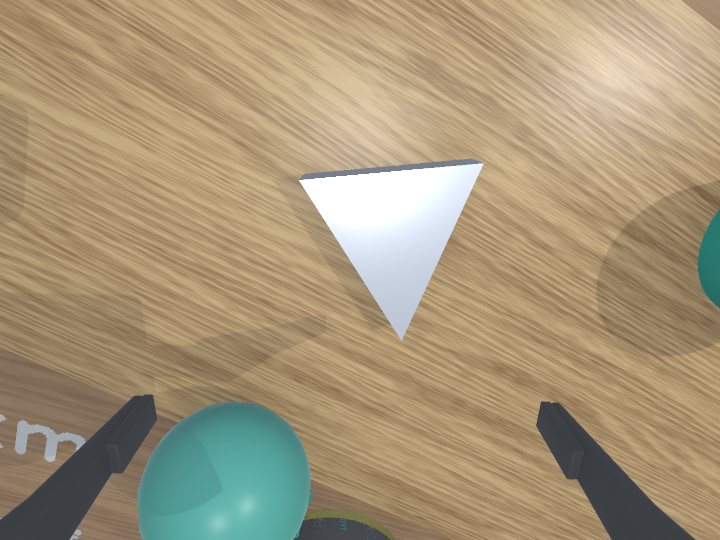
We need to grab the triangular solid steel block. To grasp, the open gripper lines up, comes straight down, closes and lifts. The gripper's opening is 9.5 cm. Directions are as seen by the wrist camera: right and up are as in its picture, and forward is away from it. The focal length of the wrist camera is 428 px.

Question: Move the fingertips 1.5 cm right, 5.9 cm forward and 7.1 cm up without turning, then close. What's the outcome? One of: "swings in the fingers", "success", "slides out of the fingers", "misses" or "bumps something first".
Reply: success

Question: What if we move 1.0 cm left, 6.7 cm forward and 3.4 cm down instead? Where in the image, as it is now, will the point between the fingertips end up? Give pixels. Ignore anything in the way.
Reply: [328, 440]

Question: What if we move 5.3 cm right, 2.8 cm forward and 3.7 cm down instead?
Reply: [519, 498]

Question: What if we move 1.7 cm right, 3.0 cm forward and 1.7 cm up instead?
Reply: [403, 325]

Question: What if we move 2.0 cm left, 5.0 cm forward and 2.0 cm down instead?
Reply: [298, 419]

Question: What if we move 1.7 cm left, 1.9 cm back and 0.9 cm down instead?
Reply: [261, 486]

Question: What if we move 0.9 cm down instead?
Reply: [348, 444]

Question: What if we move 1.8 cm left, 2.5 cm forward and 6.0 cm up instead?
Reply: [293, 187]

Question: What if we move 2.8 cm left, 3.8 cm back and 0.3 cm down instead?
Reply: [168, 507]
